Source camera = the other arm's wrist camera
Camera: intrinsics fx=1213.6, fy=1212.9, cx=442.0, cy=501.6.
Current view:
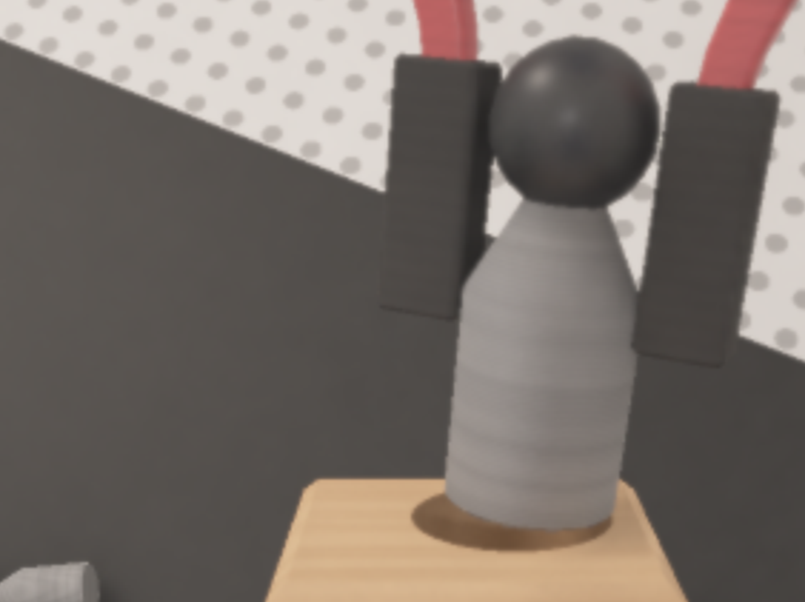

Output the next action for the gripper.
Tilt the grasped part's back end 5° to the left and 2° further from the camera, pivoting on its leading end. Move the grasped part 2 mm to the left. Then guide it straight in.
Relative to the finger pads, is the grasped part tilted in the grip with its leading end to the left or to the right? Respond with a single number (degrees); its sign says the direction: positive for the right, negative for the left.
0
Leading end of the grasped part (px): (528, 500)
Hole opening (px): (511, 515)
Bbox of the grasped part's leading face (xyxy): [449, 472, 608, 531]
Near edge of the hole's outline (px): (509, 551)
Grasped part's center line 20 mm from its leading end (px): (552, 303)
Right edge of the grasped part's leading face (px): (608, 508)
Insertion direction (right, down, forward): [0.00, 0.95, 0.32]
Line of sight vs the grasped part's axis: 69°
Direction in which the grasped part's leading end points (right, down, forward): [-0.09, 0.93, 0.36]
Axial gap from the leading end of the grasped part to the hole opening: 2 mm
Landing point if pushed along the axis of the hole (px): (528, 519)
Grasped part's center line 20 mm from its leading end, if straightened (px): (533, 301)
